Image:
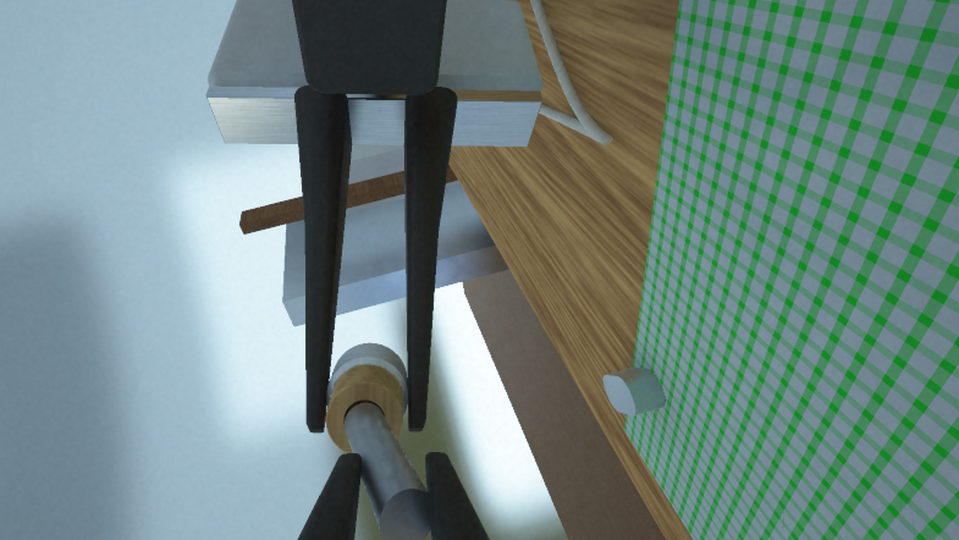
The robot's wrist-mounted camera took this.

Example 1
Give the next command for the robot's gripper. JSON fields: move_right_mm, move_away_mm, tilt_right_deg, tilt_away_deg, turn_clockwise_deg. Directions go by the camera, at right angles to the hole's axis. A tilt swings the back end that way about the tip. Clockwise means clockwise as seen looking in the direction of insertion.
{"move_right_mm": 0.0, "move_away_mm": 0.1, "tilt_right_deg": -14, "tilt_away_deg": 5, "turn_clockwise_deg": 0}

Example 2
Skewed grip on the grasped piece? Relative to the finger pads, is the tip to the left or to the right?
left

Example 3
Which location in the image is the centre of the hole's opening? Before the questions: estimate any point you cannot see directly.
(364, 420)

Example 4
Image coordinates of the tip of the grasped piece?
(364, 422)

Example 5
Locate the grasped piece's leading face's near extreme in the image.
(366, 402)

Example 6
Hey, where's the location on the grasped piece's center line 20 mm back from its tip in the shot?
(385, 469)

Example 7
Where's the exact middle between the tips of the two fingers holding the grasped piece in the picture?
(393, 462)

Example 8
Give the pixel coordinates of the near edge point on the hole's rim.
(367, 400)

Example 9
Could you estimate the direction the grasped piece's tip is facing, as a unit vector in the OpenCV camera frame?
[-0.29, 0.00, 0.96]

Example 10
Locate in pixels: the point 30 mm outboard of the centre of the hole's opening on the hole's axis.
(352, 510)

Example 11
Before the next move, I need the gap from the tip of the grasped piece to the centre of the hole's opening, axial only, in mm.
1

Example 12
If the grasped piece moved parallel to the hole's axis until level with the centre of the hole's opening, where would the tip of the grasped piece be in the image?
(364, 419)
